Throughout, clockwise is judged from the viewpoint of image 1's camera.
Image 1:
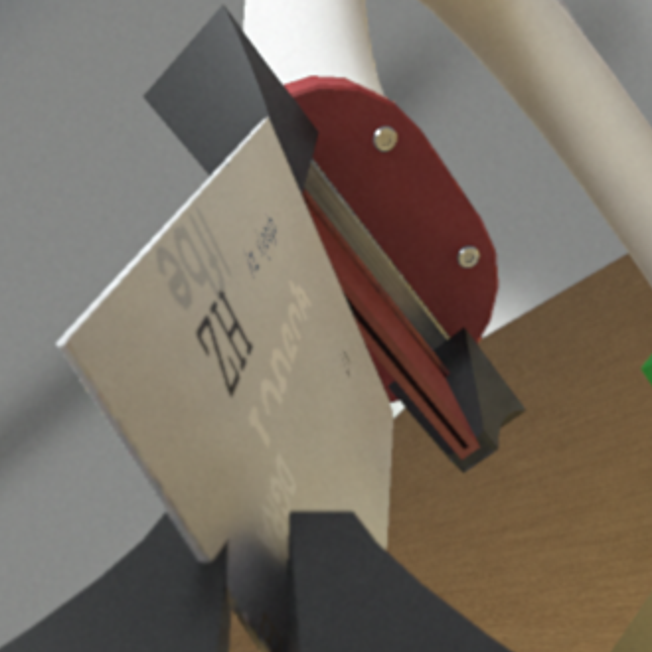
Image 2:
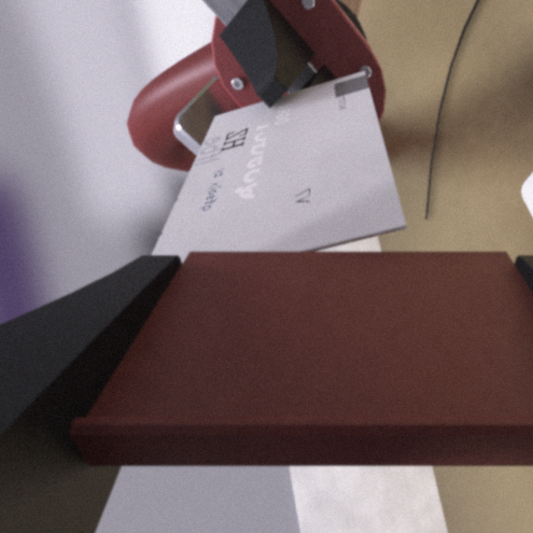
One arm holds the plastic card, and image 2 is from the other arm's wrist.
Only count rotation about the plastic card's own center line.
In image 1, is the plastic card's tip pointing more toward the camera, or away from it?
Away

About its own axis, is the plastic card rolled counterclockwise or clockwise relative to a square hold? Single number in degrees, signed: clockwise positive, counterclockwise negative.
-27.5
